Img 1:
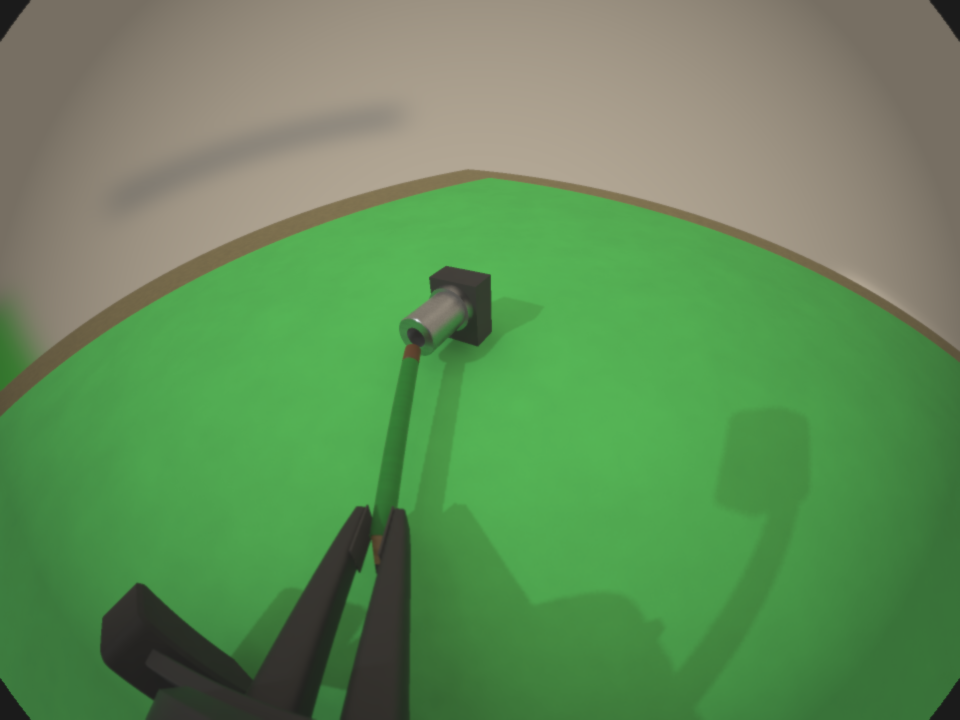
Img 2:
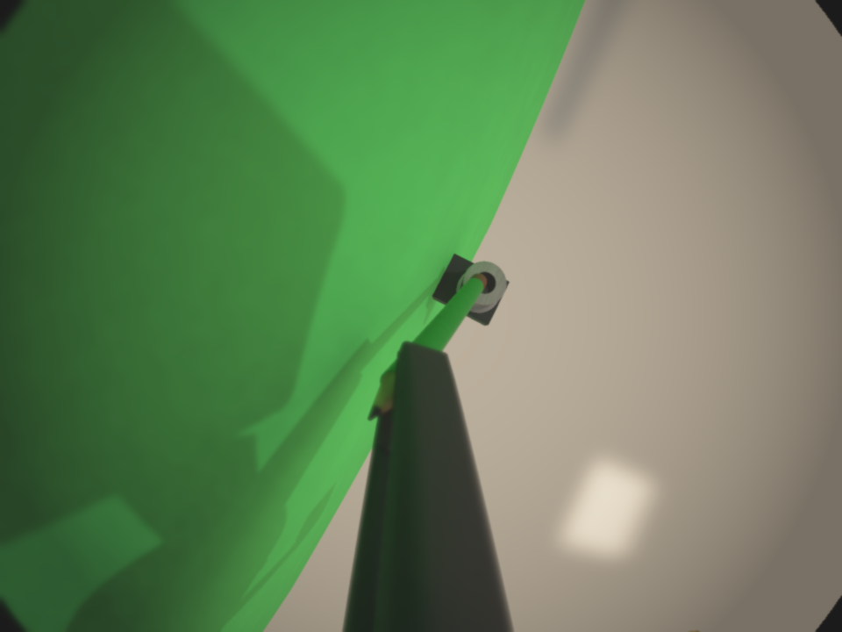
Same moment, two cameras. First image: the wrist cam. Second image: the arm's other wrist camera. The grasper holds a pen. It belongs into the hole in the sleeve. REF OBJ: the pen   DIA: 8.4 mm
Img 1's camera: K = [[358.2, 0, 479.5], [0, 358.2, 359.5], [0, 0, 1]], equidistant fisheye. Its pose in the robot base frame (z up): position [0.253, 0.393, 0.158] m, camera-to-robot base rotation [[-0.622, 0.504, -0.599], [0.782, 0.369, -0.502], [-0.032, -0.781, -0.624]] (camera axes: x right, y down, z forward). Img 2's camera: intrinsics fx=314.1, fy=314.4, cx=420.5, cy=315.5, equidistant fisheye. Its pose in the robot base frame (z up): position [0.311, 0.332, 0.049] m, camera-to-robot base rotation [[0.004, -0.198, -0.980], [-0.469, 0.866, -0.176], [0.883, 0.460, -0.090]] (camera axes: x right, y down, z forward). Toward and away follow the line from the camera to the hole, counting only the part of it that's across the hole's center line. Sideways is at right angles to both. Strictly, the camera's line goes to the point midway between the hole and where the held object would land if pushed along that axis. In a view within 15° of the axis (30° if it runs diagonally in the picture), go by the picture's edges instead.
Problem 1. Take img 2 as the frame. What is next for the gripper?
Tilt the pen's rear end 17° right and 23° up in the image, pivoting on its leading end. Shift the pen 3.7 mm right. Then guide it straight in.
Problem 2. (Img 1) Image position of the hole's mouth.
(415, 337)
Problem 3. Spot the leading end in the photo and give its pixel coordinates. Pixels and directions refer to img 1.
(413, 348)
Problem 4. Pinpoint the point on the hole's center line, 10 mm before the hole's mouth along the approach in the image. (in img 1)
(403, 348)
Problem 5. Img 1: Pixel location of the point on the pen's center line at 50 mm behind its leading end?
(397, 430)
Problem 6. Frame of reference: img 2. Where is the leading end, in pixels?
(478, 281)
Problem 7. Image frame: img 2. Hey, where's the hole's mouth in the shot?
(485, 282)
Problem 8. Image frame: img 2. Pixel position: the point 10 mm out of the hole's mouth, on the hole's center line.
(487, 279)
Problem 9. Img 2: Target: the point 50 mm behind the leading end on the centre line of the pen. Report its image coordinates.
(451, 315)
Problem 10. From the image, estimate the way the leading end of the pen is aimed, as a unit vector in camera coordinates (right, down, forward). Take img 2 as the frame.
[0.36, -0.35, 0.87]
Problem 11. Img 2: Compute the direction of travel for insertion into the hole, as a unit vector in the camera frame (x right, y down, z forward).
[0.07, 0.06, 1.00]
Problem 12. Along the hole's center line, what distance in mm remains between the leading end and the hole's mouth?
5.1 mm
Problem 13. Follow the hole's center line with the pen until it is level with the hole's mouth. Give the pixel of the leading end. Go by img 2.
(477, 282)
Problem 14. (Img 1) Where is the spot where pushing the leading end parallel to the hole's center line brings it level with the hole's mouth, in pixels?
(419, 343)
